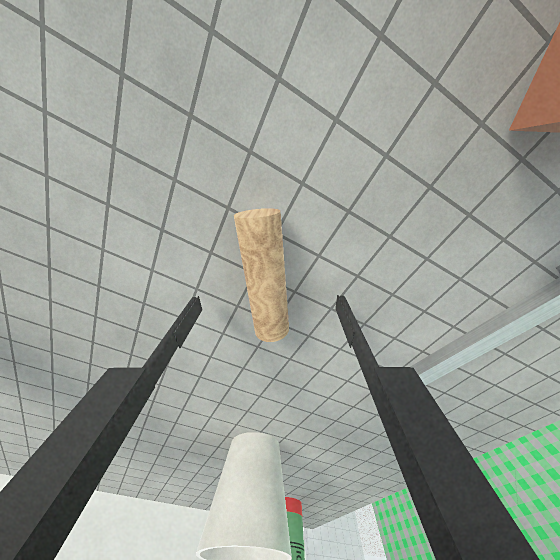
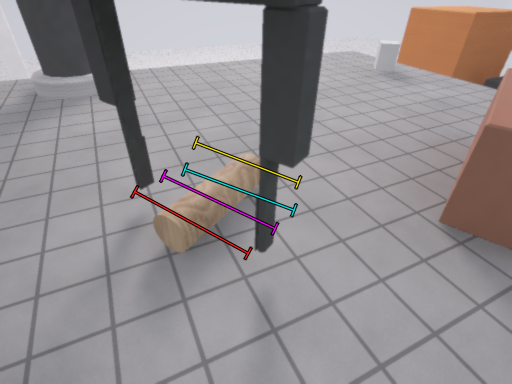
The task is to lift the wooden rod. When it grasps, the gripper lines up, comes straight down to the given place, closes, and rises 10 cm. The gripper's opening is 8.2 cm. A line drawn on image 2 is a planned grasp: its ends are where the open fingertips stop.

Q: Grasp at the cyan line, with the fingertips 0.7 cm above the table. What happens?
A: It's held firmly, and lifts cleanly.
